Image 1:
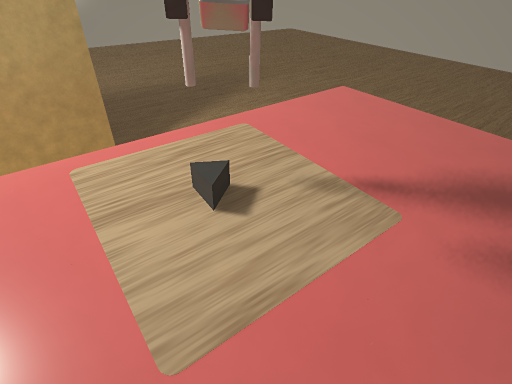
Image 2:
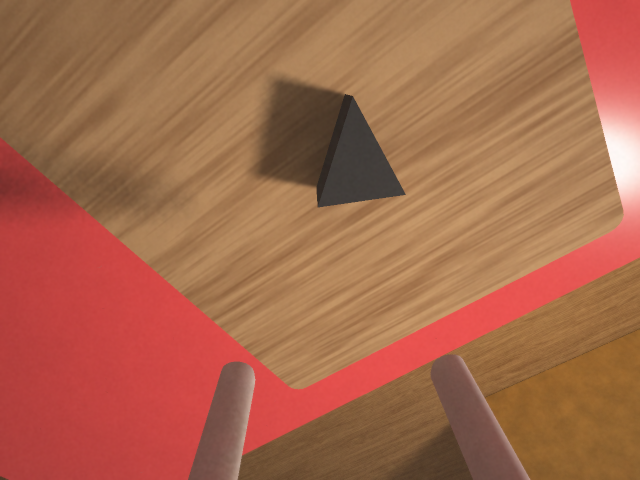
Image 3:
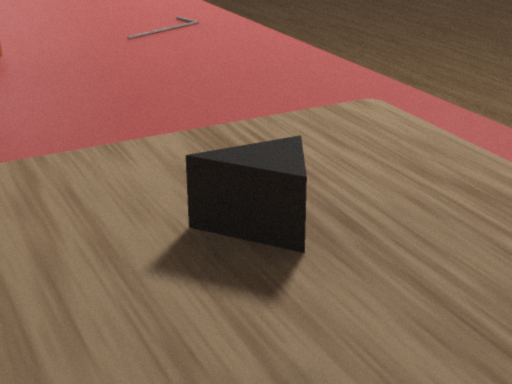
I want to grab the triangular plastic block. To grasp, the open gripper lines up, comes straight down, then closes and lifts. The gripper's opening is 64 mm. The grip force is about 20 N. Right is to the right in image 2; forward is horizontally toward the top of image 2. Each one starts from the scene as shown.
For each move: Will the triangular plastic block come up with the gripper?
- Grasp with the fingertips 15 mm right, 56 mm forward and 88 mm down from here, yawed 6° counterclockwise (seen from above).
No
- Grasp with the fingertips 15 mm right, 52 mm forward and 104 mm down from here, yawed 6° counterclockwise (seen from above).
Yes
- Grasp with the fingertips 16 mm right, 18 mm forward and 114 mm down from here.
No
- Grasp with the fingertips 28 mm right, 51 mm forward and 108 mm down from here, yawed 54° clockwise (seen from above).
No
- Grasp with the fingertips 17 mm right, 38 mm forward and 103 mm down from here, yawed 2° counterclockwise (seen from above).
Yes
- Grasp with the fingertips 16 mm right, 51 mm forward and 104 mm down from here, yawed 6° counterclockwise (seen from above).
Yes
